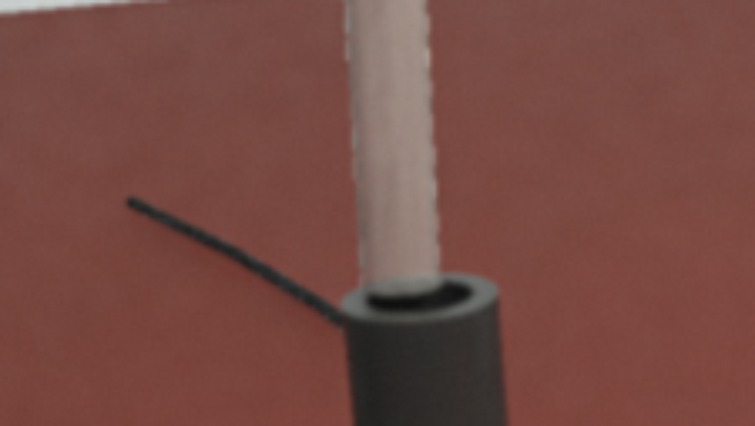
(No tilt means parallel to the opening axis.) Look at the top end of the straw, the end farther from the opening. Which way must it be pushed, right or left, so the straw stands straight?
Left
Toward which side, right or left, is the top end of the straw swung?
right
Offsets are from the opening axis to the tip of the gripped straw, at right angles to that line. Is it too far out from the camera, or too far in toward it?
Too far out from the camera, 2.4 mm.
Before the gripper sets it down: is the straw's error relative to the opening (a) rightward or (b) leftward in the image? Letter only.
b
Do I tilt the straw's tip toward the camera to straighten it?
No.
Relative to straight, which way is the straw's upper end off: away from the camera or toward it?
Its upper end is off away from the camera.
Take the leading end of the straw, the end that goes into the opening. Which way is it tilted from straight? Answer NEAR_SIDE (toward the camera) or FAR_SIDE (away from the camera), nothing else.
NEAR_SIDE
